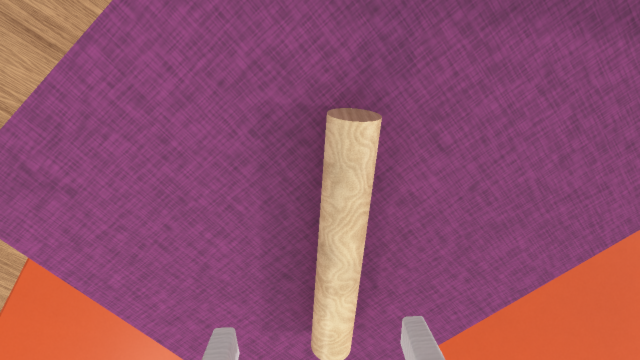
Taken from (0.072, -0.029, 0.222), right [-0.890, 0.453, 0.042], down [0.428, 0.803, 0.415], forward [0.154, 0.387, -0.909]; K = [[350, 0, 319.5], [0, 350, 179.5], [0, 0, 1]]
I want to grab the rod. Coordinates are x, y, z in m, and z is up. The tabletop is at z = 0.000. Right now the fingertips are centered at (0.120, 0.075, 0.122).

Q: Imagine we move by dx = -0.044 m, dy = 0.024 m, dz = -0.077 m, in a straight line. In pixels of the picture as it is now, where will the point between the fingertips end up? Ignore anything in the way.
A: (398, 230)

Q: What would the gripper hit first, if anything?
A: Nothing
